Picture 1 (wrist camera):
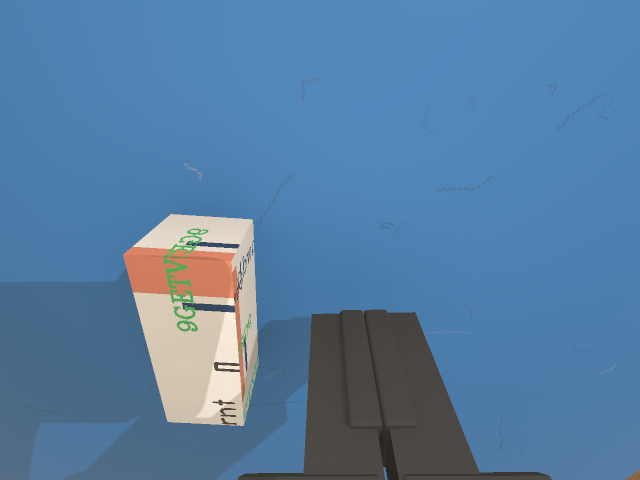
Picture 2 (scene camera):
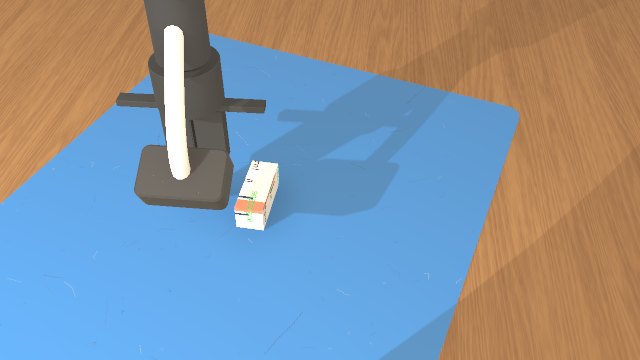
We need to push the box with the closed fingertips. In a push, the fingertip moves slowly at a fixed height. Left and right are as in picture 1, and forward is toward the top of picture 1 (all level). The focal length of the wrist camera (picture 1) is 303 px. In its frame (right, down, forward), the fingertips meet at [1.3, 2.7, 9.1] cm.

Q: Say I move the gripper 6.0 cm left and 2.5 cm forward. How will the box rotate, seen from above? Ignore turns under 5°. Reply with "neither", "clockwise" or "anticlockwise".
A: anticlockwise
